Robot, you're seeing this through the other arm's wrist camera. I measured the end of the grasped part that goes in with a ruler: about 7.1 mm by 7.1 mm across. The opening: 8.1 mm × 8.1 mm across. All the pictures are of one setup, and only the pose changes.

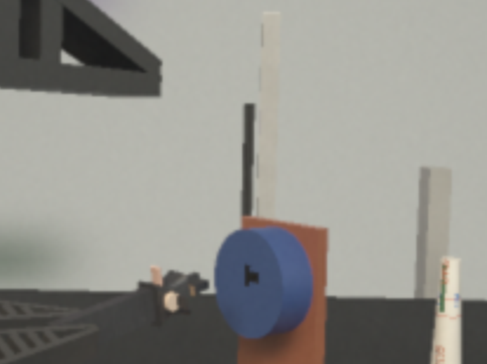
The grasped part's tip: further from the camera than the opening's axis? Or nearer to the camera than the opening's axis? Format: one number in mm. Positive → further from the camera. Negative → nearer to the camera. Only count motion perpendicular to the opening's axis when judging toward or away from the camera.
1.6
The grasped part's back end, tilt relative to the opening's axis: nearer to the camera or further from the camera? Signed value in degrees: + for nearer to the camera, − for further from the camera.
3
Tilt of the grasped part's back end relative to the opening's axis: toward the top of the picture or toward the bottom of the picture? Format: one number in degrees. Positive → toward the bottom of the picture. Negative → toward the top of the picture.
12

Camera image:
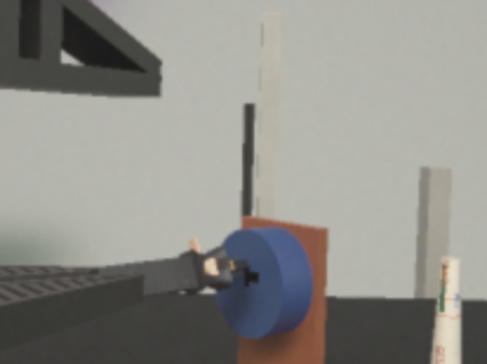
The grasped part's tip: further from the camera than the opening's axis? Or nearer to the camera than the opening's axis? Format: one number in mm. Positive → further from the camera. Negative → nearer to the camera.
-1.3
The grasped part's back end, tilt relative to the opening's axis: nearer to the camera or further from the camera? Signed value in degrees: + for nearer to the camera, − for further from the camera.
4
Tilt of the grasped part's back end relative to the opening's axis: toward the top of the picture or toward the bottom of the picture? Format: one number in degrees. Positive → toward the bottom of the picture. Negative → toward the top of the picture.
1

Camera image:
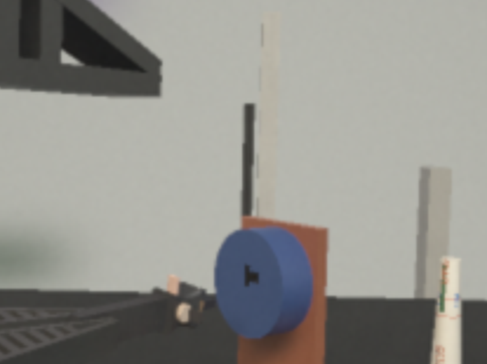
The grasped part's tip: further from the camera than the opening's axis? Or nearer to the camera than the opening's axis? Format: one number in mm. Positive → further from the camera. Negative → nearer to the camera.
2.4
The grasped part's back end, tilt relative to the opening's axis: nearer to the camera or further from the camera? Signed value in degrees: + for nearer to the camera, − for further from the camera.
12
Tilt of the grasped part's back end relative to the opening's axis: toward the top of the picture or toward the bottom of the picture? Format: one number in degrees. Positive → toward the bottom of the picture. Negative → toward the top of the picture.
4

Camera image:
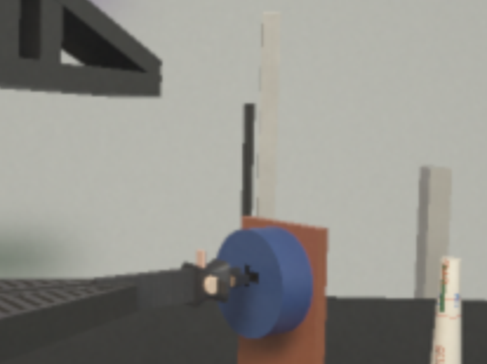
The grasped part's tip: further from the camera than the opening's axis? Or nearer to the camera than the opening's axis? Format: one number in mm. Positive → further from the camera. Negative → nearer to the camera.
0.0
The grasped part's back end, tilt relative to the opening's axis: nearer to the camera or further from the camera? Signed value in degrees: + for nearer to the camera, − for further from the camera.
0
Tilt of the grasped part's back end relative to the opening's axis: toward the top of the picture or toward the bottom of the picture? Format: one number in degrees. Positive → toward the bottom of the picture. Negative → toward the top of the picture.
0

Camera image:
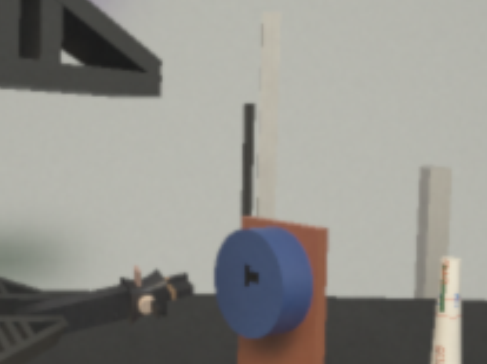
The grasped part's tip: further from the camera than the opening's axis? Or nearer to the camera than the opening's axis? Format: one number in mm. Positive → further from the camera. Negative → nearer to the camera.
4.6
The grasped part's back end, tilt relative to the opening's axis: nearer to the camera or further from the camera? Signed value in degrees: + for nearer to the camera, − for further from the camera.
-13
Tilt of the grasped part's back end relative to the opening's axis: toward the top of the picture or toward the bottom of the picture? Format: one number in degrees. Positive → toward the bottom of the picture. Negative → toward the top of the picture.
6

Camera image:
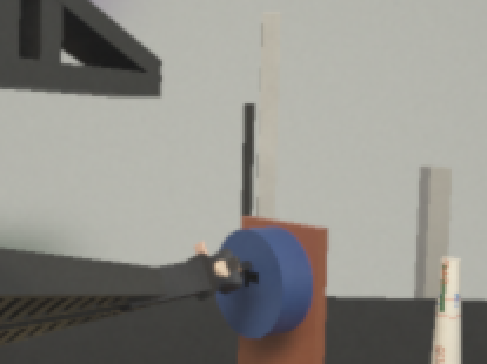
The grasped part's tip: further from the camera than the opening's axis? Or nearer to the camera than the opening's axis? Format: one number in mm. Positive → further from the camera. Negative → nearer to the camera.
-1.0
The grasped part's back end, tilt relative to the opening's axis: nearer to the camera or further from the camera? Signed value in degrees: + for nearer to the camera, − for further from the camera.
12
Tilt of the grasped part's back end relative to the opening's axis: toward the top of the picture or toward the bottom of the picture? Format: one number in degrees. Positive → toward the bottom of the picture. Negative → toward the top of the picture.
3

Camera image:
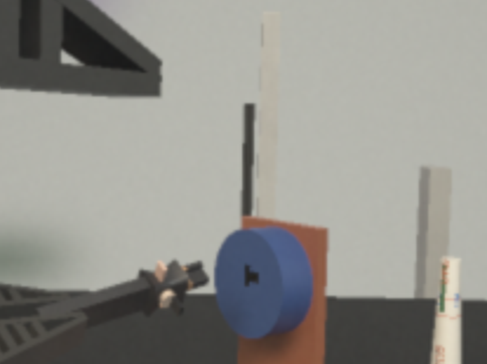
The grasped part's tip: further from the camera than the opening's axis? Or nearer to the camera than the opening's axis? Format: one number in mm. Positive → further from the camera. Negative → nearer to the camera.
-4.0
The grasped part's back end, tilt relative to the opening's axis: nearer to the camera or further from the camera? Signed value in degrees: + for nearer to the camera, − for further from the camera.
-3
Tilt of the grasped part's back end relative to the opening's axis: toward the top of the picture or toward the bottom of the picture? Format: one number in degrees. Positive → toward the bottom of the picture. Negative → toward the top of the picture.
9

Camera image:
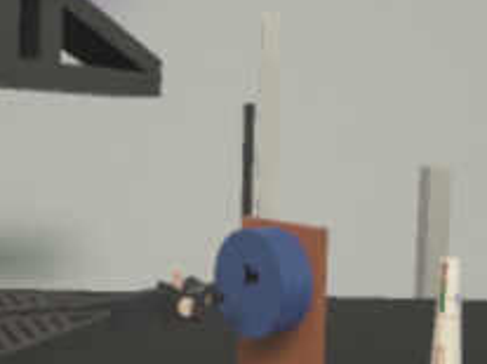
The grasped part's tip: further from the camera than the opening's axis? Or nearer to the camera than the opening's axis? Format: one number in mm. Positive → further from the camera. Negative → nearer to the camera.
1.1
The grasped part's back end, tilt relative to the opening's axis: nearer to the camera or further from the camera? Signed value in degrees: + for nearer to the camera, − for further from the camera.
2
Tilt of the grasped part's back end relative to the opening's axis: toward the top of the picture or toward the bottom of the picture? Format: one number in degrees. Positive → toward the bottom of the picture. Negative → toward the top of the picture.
2
